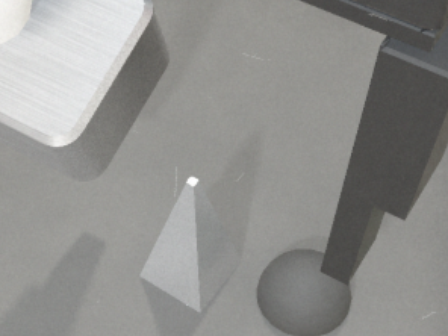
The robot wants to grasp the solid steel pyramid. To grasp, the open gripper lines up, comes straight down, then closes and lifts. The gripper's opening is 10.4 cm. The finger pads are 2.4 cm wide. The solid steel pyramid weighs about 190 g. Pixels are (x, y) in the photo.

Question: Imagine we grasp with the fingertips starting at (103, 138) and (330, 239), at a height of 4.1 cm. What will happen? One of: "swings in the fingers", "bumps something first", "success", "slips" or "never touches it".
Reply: success
